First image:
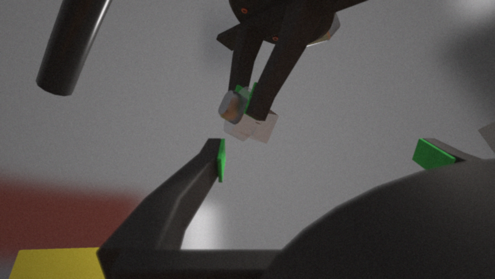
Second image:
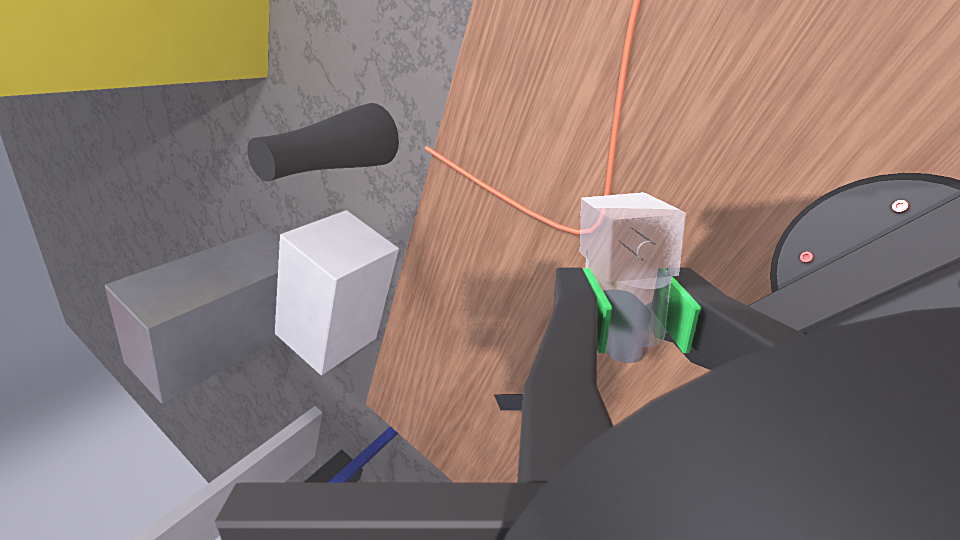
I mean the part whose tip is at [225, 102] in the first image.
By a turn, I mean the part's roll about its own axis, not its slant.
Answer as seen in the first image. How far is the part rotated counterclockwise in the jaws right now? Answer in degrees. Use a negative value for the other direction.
-5
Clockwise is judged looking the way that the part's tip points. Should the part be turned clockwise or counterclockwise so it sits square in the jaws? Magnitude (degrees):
Clockwise, 5°
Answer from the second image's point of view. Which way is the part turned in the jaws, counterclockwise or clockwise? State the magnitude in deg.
Counterclockwise, 5°
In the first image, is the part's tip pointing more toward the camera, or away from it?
Toward
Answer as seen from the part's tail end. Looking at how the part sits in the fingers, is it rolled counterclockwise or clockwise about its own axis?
Counterclockwise
